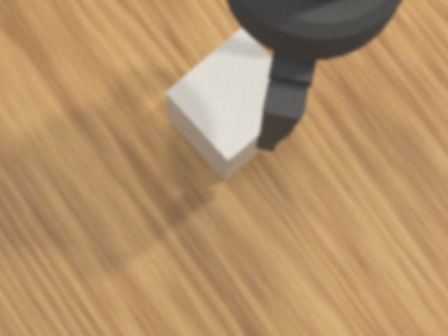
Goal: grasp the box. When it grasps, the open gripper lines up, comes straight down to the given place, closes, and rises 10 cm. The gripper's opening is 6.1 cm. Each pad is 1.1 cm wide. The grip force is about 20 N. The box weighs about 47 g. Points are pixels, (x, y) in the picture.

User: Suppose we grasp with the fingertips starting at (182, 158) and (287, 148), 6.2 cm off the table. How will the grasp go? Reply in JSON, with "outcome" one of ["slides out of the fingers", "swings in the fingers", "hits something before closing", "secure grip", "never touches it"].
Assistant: {"outcome": "never touches it"}
